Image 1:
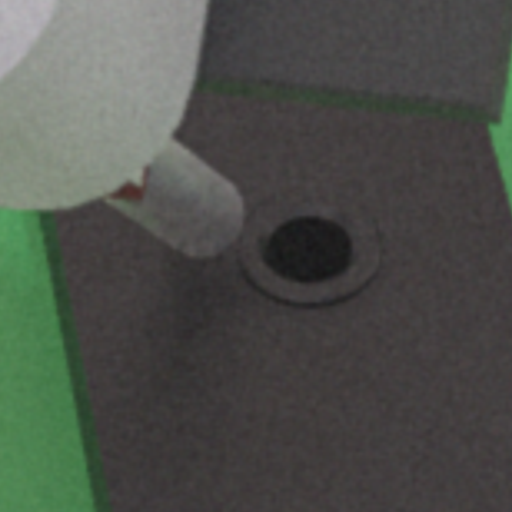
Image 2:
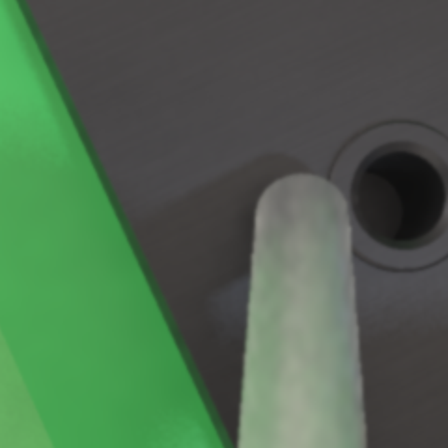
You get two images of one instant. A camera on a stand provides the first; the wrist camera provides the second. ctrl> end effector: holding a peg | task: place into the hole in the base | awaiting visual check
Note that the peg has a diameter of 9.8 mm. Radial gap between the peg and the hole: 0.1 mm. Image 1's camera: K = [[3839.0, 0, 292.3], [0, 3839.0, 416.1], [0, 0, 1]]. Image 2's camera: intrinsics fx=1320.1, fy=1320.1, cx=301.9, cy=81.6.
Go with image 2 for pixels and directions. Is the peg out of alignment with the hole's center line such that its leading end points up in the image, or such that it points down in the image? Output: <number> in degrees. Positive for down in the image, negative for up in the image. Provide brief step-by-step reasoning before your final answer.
Leading end at (302, 216)
30 mm back along its center line: (302, 371)
If it were straight, that would be at (353, 189)
The difference has a component of 180.2 px down in the image
At about 11.99 px/mm, that's 180.2 / 11.99 = 15.0 mm
Its tail end leans asin(15.0 / 30) = 30° that way, so its leading end points up in the image
Answer: -30

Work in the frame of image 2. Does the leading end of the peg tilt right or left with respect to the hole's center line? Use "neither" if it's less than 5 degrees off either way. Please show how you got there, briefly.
Leading end at (302, 216)
30 mm back along its center line: (302, 371)
If it were straight, that would be at (353, 189)
The difference has a component of 43.5 px left
At about 11.7 px/mm, that's 43.5 / 11.7 = 3.7 mm
Its tail end leans asin(3.7 / 30) = 7° that way, so its leading end points right
Answer: Right

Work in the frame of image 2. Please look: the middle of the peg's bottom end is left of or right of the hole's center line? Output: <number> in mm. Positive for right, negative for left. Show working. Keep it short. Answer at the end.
Leading end at (302, 216), hole at (404, 195)
Gap along the axis ≈ 4.4 mm
Pushed straight in, it lands at (296, 219)
Its miss has a component of 107.7 px left
Scale that way ≈ 8.94 px/mm
Offset = 107.7 / 8.94 = 12.0 mm
Answer: -12.0

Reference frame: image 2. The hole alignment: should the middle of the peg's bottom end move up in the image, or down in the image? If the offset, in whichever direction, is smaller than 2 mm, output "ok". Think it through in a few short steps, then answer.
Leading end at (302, 216), hole at (404, 195)
Gap along the axis ≈ 4.4 mm
Pushed straight in, it lands at (296, 219)
Its miss has a component of 25.4 px down in the image
Scale that way ≈ 9.09 px/mm
Offset = 25.4 / 9.09 = 2.8 mm
Answer: Up
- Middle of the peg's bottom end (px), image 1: (203, 215)
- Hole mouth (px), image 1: (309, 243)
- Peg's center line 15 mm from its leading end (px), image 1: (166, 189)
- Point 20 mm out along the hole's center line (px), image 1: (310, 131)
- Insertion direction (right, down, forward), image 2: [-0.14, 0.17, 0.97]
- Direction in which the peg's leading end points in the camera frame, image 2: [0.00, -0.34, 0.94]
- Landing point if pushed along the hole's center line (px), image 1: (203, 239)
